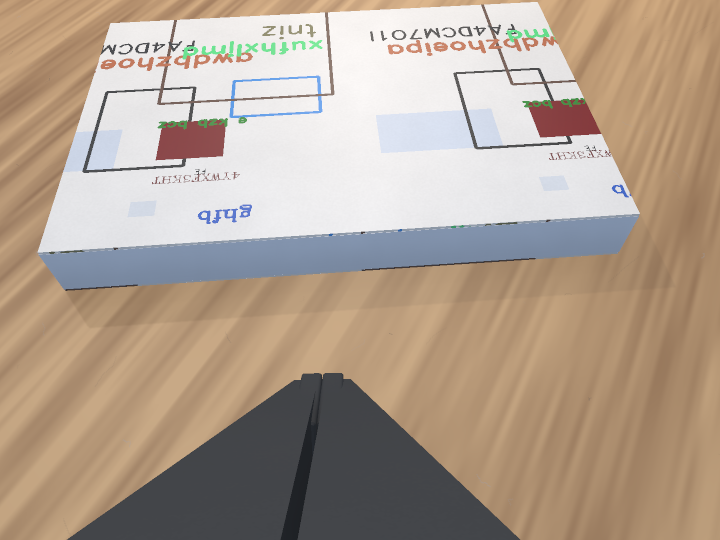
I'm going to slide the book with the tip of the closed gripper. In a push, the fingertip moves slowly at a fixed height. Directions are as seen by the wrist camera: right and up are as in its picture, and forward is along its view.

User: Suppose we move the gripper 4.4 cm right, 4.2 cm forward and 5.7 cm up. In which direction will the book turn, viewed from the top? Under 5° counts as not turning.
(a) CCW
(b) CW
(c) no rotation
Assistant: a
